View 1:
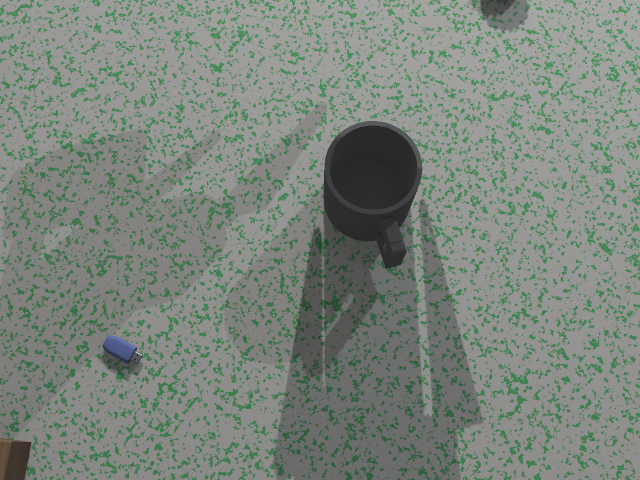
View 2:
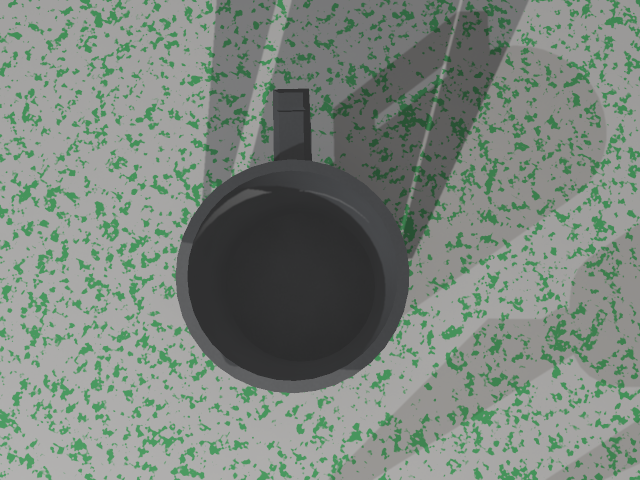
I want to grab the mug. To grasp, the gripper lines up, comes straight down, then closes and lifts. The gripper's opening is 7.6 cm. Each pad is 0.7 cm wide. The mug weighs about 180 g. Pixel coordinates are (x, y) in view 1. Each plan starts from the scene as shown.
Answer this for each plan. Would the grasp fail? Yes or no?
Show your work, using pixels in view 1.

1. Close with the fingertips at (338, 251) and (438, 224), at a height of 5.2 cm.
Way in: clear.
The fingers overlap it by 1.8 cm from their tips.
Width at the pads: 1.1 cm
Once gripped, the pads press on it head-on.
Weight: about 180 g
Center of mass: (372, 193), 4.0 cm horizontally from the middle of where it's gripped
The pads can hold that.
Answer: No

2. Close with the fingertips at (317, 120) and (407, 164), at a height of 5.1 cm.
Way in: a finger hits the mug at (418, 151).
Answer: Yes

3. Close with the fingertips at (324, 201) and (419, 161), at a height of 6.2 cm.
Way in: clear.
The fingers overlap it by 2.1 cm from their tips.
Width at the pads: 6.8 cm
Once gripped, the pads press on it head-on.
Weight: about 180 g
Center of mass: (372, 193), 0.3 cm horizontally from the middle of where it's gripped
The pads can hold that.
Answer: No

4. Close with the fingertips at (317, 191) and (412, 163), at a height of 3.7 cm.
Way in: clear.
The fingers overlap it by 4.6 cm from their tips.
Width at the pads: 6.8 cm
Once gripped, the pads press on it head-on.
Weight: about 180 g
Center of mass: (372, 193), 1.4 cm horizontally from the middle of where it's gripped
The pads can hold that.
Answer: No

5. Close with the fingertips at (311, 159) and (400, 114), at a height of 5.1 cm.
Way in: clear.
The fingers overlap it by 3.1 cm from their tips.
They meet a corner or a slope.
That's too steep for friction to hold.
Answer: Yes
